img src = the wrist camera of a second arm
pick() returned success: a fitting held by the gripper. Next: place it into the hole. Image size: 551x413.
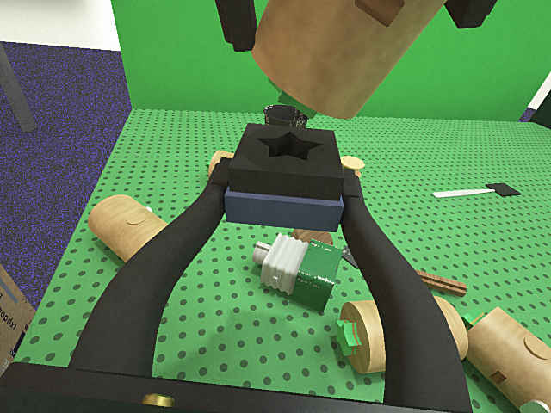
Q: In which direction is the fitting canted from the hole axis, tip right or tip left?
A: Left
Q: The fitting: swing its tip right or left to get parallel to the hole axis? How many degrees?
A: Right, 25°
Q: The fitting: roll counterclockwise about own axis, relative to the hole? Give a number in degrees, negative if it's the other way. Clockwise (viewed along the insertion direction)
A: +6
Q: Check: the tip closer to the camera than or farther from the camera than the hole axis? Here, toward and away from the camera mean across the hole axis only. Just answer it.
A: Farther
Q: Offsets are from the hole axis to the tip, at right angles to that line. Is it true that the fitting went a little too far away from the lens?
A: Yes
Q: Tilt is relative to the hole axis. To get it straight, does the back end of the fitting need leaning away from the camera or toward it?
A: Away from the camera
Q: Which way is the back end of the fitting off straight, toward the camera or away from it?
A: Toward the camera, by 8°.
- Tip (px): (294, 98)
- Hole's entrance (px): (288, 145)
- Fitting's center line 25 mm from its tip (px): (336, 25)
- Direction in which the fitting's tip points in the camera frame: [-0.45, 0.60, 0.66]
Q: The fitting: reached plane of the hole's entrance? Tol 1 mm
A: No
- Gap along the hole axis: 17 mm
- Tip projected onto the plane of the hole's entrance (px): (289, 143)
